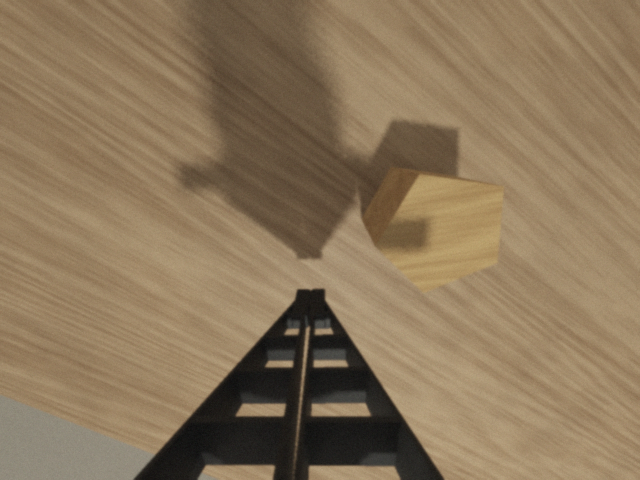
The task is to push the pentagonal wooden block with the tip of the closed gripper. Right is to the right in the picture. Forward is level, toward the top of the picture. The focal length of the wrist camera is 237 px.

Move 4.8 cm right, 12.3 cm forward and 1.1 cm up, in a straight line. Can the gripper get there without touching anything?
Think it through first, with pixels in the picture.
Path of the gripper's tip: (311, 294) to (448, 1)
Height above the table: 2.7 cm to 3.9 cm
Nothing is in the way.
Answer: Yes
